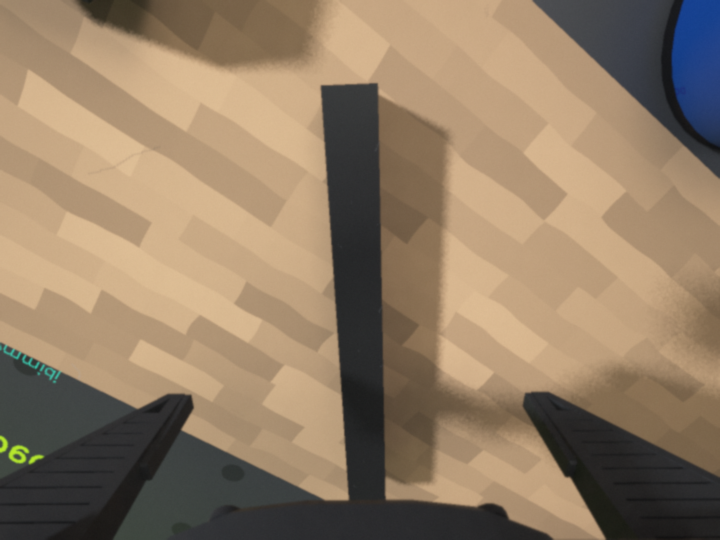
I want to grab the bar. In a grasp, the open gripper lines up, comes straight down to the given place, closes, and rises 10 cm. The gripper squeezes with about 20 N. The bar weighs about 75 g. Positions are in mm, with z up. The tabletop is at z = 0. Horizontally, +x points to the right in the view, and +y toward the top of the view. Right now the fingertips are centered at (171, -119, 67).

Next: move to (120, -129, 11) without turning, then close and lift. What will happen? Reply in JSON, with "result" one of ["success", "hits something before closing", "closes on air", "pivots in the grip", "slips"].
{"result": "hits something before closing"}

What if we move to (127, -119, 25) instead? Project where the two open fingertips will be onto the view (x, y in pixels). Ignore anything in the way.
(123, 325) and (360, 324)

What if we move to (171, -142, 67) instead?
(205, 462) and (511, 460)
